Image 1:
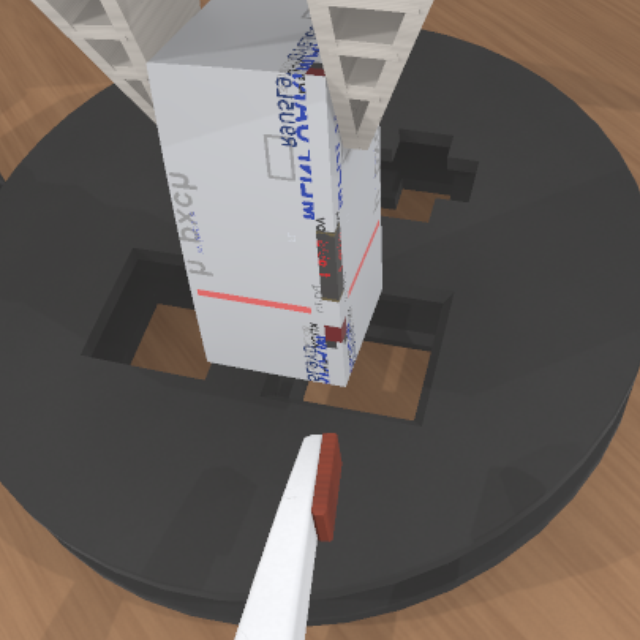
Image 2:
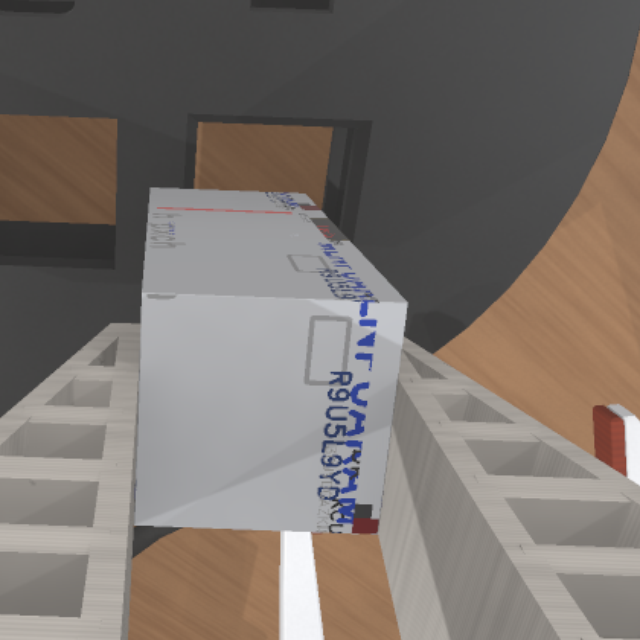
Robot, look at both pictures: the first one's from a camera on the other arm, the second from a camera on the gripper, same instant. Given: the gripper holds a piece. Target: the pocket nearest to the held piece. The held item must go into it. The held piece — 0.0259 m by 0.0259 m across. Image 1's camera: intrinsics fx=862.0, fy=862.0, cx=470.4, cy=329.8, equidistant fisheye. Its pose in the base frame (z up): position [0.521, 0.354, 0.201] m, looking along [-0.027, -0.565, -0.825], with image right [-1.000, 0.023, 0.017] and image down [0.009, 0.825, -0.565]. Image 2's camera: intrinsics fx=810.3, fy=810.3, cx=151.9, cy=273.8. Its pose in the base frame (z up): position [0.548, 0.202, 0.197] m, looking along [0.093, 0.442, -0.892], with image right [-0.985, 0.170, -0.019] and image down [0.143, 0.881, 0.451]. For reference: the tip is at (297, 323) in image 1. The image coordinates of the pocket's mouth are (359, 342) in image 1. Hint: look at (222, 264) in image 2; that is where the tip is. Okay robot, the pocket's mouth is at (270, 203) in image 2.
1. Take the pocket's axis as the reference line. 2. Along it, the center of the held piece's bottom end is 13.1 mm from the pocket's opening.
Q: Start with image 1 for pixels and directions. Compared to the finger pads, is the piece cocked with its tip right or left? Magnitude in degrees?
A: 0°
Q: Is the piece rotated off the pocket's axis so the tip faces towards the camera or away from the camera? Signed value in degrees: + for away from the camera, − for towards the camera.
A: -10
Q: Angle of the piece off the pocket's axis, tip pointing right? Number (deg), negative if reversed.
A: -5
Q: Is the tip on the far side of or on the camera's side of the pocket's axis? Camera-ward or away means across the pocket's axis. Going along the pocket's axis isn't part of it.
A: Camera's side
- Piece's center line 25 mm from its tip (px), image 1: (285, 215)
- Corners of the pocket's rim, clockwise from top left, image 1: (312, 277), (443, 297), (413, 415), (272, 390)
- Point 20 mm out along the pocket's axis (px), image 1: (350, 280)
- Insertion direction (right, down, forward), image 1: [-0.02, 0.57, 0.82]
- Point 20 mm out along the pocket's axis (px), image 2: (284, 249)
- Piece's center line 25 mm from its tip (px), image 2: (235, 311)
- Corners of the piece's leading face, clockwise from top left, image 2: (150, 187), (305, 193), (292, 338), (145, 332)
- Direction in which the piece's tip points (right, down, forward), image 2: [0.01, -0.28, 0.96]
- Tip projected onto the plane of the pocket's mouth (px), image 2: (218, 233)
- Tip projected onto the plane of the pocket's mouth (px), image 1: (307, 361)
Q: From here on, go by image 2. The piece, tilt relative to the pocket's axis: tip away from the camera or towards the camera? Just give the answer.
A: Away
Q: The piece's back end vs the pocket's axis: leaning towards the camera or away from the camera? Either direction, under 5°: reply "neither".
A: Towards
